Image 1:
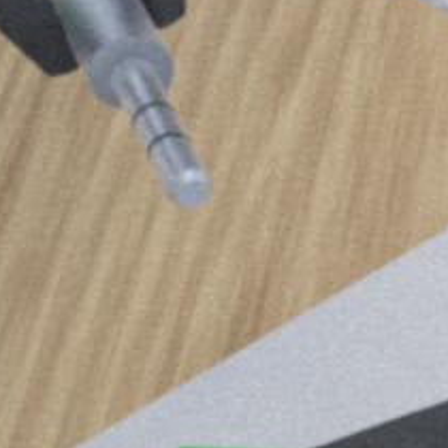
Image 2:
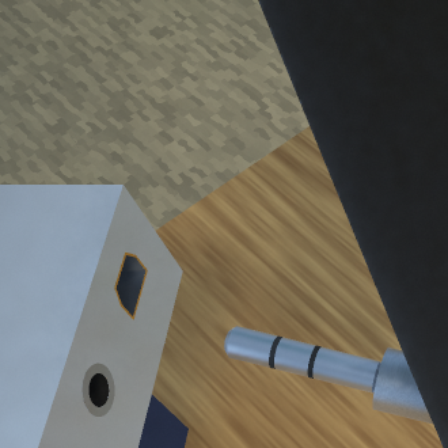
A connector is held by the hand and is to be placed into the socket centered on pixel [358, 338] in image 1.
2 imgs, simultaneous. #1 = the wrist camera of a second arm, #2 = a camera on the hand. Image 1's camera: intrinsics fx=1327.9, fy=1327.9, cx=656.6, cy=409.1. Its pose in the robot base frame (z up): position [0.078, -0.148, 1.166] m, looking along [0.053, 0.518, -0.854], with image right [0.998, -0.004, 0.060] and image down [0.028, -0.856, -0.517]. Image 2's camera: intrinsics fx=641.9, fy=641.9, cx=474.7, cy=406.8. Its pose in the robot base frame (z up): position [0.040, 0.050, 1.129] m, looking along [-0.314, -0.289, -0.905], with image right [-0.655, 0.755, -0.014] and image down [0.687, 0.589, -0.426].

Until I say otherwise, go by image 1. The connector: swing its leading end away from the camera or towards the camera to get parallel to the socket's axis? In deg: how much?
away, 11°

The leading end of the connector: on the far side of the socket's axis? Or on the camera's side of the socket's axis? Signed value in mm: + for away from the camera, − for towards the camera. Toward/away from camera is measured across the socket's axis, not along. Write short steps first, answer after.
Image 1: leading end at (192, 193), socket at (358, 338)
Image 2: leading end at (229, 340), socket at (99, 390)
Let g be the gap along the axis, d the offset away from image 1's camera, and s the offset to the right in image 1
s ≈ -4.2 mm
In image 1 it looks 29.1 mm out along the axis: 0.85 g - 0.53 d - 0.01 s = 29.1
In image 2 it looks 21.7 mm out along the axis: 0.85 g + 0.39 d - 0.34 s = 21.7
Solving: g = 28.2 mm, d = -9.6 mm
Final answer: -9.6

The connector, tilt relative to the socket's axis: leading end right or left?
left

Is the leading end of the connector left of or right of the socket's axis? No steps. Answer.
left
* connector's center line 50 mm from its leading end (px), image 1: (96, 4)
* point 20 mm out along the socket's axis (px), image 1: (277, 246)
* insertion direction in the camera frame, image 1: [0.65, 0.67, -0.36]
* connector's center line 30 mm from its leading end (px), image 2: (381, 378)
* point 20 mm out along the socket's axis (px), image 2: (197, 390)
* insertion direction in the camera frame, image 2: [-1.00, 0.00, 0.02]
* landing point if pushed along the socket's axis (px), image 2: (84, 340)
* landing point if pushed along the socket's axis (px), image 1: (306, 327)

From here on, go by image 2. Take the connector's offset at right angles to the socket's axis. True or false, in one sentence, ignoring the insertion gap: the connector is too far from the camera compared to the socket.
False, it is not too far from the camera.

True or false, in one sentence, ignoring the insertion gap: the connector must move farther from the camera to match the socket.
True, it must move farther from the camera.
